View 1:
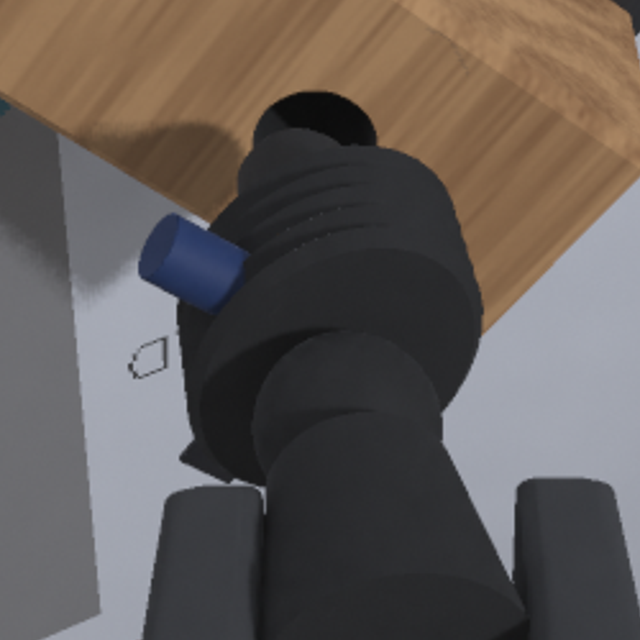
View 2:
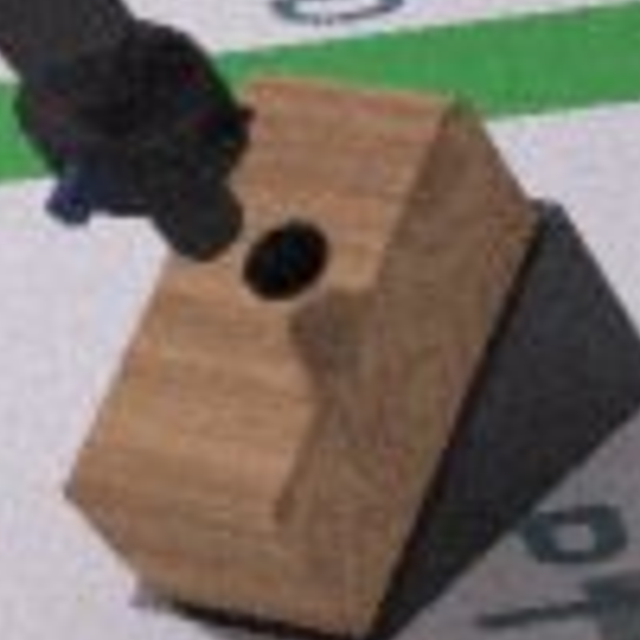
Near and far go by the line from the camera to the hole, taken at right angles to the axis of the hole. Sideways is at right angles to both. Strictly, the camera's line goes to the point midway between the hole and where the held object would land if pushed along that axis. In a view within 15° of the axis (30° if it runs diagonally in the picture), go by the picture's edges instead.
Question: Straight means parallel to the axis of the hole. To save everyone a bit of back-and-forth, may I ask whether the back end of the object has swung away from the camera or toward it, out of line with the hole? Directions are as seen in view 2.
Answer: Away

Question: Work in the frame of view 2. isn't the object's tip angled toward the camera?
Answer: yes

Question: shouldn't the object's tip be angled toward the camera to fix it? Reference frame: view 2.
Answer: no

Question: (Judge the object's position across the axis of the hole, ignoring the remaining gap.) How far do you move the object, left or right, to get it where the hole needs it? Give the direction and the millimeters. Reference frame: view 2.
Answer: 4.9 mm right

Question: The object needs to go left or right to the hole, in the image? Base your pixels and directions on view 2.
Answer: Right
